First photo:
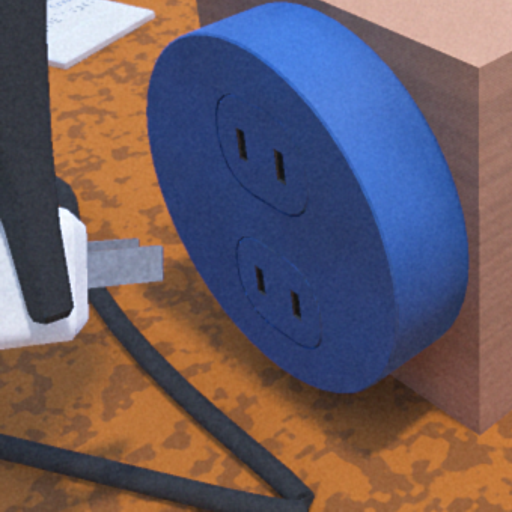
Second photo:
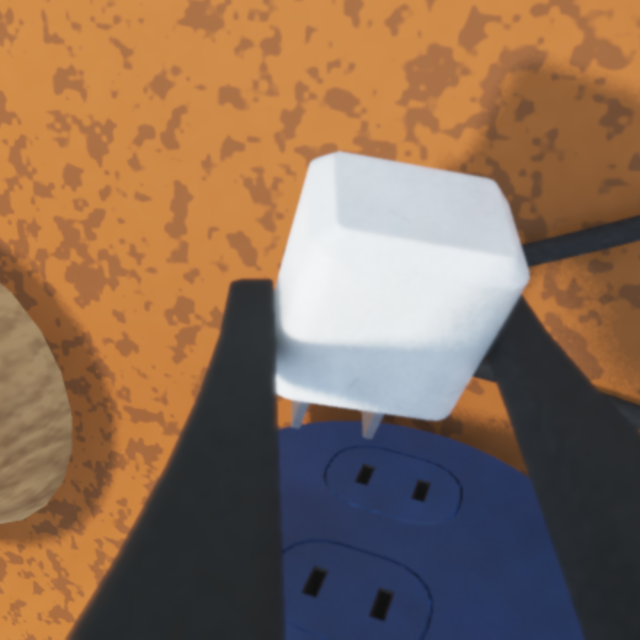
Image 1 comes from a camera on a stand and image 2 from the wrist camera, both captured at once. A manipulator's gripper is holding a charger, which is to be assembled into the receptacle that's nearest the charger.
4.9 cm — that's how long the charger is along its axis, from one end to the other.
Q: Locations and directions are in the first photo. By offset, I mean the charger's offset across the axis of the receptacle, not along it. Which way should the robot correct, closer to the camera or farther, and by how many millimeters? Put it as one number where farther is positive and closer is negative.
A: +3.9 mm

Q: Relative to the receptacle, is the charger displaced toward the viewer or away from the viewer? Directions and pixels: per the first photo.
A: Toward the viewer

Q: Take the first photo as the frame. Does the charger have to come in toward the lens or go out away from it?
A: out

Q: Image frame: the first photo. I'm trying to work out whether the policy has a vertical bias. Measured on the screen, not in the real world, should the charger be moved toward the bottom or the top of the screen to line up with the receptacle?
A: Top

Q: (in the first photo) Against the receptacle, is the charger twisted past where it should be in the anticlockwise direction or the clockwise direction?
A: anticlockwise

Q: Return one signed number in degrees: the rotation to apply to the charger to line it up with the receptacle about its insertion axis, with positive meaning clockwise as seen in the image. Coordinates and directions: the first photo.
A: 22

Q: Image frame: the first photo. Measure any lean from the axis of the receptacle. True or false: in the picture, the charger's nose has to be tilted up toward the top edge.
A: True

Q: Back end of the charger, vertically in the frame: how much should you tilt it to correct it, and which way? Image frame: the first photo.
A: 22°, down
